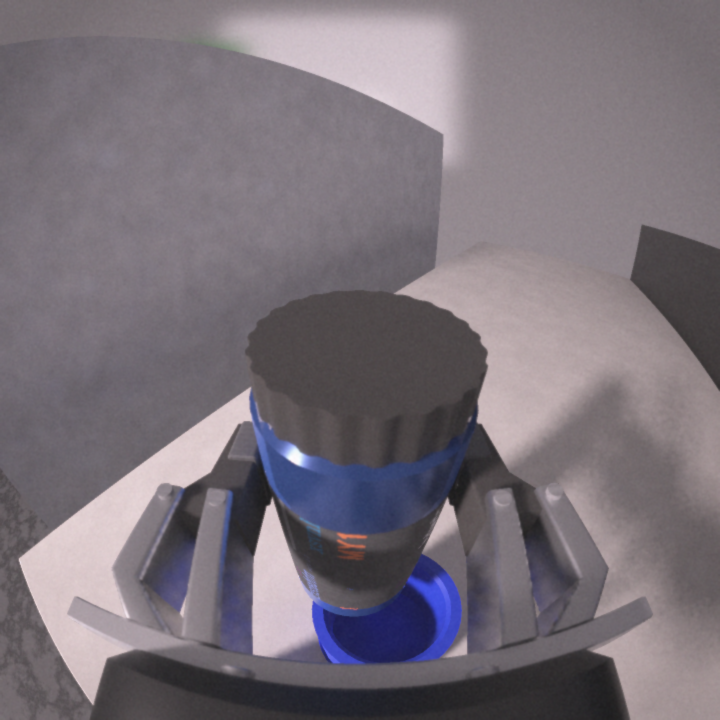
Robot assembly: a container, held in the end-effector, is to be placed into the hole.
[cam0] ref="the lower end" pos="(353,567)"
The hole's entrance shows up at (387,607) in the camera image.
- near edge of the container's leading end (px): (345,612)
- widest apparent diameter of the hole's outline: 120 px
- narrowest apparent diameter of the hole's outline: 104 px
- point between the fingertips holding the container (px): (359,449)
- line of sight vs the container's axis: 21°
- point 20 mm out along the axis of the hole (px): (391,595)
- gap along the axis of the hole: 6.5 mm
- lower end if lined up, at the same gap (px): (389,604)
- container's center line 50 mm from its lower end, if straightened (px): (353,516)
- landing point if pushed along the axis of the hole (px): (353,571)

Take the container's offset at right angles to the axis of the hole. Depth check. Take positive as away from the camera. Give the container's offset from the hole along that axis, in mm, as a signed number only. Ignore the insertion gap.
+18.7

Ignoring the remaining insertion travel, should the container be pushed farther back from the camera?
No.

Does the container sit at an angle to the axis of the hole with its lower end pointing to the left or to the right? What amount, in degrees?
left, 2°

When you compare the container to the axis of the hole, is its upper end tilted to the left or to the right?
right

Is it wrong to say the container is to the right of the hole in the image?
Yes

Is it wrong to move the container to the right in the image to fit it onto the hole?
No

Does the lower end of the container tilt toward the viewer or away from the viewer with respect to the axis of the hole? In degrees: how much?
away, 3°
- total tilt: 3°
